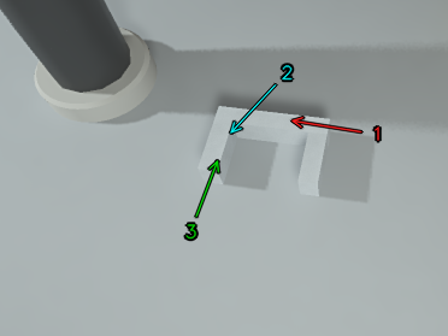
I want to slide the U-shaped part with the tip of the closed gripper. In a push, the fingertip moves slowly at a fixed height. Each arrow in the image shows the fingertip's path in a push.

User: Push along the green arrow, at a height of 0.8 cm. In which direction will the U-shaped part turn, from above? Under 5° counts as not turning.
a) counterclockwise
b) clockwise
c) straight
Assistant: b
